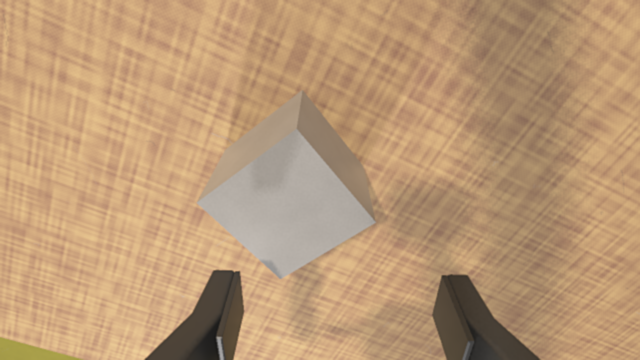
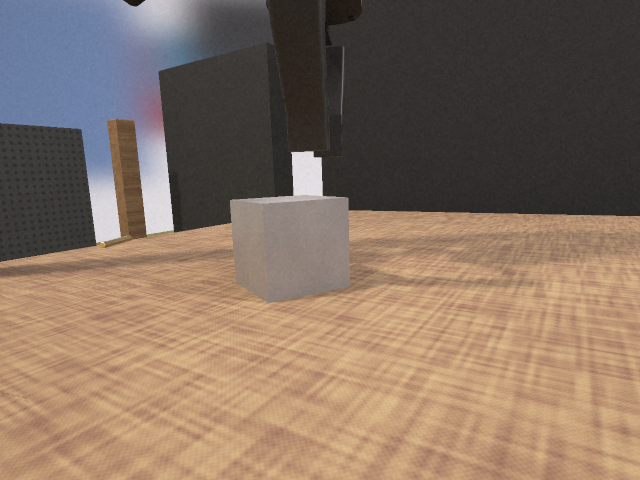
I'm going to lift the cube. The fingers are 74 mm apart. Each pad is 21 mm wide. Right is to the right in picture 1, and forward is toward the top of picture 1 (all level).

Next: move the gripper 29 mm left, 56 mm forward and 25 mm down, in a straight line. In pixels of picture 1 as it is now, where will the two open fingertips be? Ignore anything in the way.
[159, 128] and [361, 133]

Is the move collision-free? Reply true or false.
true

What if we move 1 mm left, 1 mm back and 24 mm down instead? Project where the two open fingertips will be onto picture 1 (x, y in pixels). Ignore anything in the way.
[251, 253] and [420, 256]

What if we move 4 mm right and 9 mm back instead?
[253, 308] and [441, 312]

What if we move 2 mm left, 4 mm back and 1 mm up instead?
[239, 302] and [431, 305]

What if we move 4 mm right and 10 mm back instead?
[255, 310] and [442, 313]

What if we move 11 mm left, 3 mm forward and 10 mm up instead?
[205, 305] and [414, 309]

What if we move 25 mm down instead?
[253, 248] and [420, 252]

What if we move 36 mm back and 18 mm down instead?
[257, 319] and [414, 321]
